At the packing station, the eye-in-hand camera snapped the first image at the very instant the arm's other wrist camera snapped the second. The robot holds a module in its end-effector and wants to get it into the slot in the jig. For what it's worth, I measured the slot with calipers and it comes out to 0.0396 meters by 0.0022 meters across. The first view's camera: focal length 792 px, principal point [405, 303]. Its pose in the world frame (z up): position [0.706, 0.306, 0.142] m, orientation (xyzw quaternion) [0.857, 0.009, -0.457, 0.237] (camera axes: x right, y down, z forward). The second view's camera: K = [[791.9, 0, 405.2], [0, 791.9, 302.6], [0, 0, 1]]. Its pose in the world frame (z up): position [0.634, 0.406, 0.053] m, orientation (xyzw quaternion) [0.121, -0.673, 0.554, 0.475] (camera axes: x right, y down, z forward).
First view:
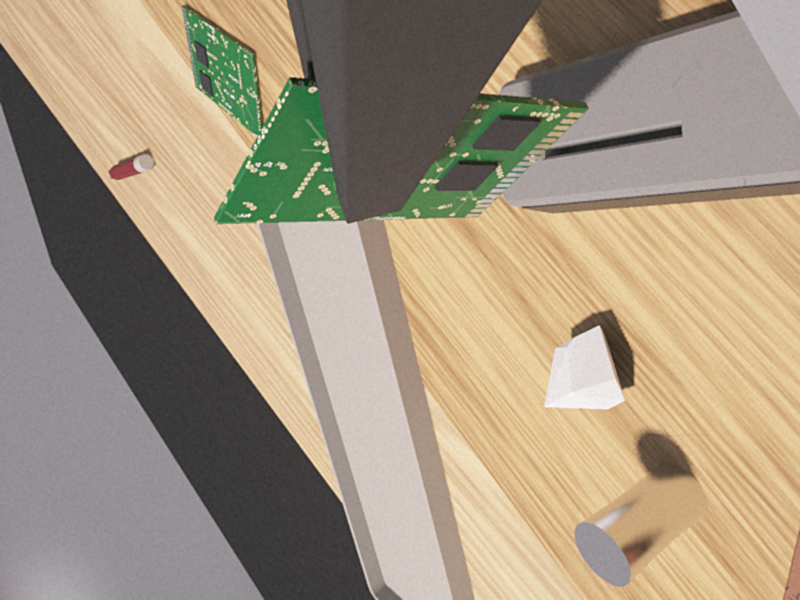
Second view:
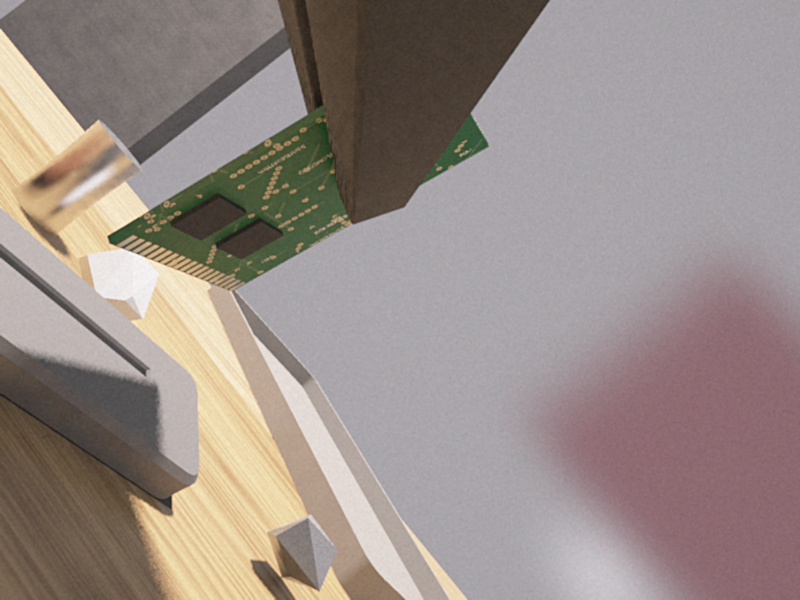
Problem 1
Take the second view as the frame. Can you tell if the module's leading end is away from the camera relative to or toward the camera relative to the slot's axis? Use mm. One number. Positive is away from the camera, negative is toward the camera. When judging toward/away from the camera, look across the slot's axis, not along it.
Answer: 5.5
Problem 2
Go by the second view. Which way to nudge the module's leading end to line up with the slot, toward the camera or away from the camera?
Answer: toward
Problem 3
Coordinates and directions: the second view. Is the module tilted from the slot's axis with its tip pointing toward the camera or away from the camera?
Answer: away
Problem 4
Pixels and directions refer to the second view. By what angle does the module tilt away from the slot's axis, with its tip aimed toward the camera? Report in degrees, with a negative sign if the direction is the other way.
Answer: -2
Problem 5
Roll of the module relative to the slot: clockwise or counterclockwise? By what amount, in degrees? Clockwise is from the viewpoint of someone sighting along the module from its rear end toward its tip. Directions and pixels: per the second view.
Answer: counterclockwise, 29°
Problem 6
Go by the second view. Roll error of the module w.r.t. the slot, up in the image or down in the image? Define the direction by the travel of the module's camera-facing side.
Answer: down
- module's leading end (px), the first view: [527, 164]
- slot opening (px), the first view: [604, 142]
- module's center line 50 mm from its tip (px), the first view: [312, 160]
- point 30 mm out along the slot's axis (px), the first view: [495, 141]
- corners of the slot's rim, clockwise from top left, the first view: [542, 148], [679, 123], [680, 134], [543, 157]
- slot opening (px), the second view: [79, 316]
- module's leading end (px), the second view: [176, 267]
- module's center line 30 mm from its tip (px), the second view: [308, 190]
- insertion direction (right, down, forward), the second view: [-0.88, 0.45, 0.16]
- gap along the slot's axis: 18.9 mm
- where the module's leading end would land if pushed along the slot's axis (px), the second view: [94, 312]
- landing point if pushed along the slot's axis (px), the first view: [593, 163]
